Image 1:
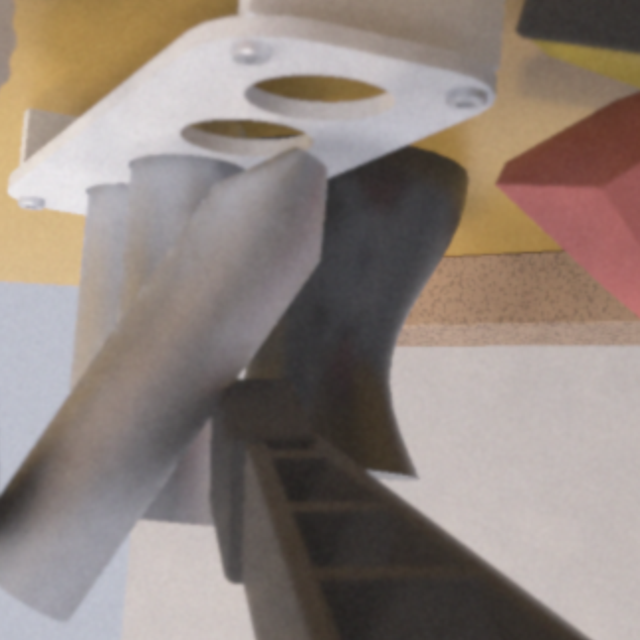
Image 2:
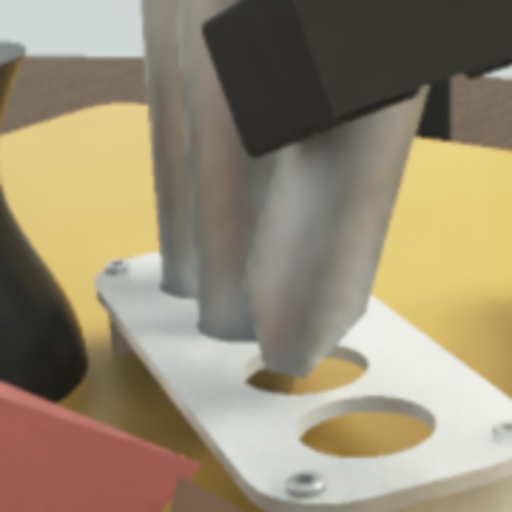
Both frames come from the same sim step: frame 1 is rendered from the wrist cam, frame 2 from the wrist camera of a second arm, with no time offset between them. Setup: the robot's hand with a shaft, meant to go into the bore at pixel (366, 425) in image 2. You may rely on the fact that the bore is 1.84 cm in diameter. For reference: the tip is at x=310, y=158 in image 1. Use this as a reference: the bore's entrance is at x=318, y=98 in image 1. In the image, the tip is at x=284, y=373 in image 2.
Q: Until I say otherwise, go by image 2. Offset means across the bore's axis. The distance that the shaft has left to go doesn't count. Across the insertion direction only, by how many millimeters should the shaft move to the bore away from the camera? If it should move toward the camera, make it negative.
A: -10 mm

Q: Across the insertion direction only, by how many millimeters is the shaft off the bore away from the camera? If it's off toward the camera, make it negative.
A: +10 mm

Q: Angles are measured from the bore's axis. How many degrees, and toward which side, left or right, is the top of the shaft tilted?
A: 18.1 degrees, right

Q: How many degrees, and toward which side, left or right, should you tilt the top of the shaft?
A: 18.1 degrees, left

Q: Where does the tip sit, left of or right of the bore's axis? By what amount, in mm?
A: left, 10 mm

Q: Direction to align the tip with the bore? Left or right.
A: right

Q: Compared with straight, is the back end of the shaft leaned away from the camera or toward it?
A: Away from the camera

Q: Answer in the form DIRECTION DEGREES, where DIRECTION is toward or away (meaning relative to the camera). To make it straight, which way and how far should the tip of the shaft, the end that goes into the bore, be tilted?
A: away 24.5
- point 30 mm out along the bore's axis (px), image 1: x=298, y=340
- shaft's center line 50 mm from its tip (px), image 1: x=96, y=467
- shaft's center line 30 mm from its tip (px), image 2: x=342, y=159
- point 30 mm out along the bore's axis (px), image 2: x=356, y=201
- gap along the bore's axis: 4 mm
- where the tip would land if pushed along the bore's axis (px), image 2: x=286, y=398
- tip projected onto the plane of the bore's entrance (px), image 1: x=313, y=132
